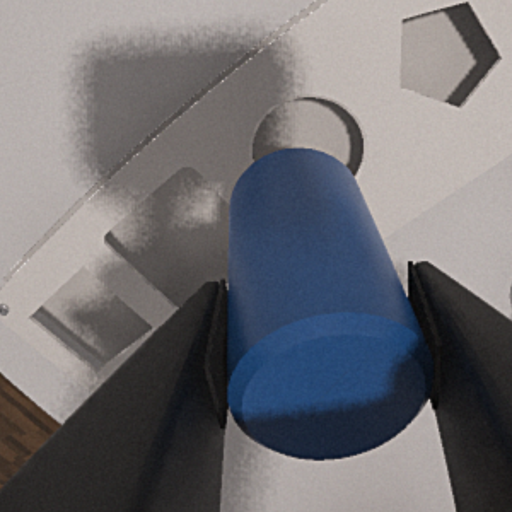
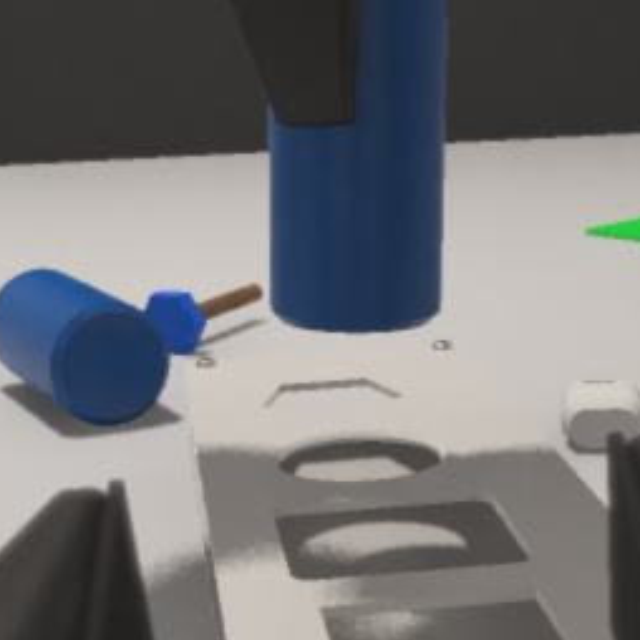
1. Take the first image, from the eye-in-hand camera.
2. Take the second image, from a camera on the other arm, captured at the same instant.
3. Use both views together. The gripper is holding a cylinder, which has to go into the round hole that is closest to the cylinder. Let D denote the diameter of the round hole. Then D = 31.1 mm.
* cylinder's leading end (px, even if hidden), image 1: (295, 205)
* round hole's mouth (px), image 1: (308, 152)
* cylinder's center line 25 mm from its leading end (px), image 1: (307, 264)
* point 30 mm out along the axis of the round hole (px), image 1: (317, 197)
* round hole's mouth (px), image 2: (359, 454)
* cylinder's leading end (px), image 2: (355, 319)
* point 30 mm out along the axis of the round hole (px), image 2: (352, 297)
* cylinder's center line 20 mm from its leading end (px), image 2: (356, 207)
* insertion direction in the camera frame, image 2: [0.05, 0.95, 0.32]
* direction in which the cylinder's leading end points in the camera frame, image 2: [0.00, 0.96, 0.29]
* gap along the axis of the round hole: 27.2 mm
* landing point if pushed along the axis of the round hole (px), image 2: (362, 463)
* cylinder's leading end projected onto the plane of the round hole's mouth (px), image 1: (290, 164)
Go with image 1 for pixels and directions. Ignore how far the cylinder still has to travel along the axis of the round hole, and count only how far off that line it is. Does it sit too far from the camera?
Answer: Yes.
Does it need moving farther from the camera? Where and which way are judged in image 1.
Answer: No.
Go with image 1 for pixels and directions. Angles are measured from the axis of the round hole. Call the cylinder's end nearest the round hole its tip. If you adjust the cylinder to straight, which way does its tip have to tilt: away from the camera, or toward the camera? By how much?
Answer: Away from the camera, 2.1 degrees
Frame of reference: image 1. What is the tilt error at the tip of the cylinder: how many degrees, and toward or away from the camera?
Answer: 2.1° toward the camera
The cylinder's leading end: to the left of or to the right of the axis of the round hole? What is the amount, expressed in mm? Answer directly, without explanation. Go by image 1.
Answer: 5.4 mm left
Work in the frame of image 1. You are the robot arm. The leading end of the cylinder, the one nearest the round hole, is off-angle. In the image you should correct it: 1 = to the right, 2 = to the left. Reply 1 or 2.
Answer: 1
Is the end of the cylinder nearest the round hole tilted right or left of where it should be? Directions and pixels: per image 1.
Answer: left
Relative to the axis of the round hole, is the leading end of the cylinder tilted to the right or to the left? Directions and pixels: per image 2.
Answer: left
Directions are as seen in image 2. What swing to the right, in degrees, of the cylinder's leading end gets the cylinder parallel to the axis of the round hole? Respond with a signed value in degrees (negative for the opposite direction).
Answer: 2.9
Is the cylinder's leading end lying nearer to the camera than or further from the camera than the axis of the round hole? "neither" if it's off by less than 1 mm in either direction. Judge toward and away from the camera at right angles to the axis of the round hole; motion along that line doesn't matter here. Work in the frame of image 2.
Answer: nearer
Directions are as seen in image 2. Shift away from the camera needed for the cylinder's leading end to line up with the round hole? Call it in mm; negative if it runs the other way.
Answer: 6.0
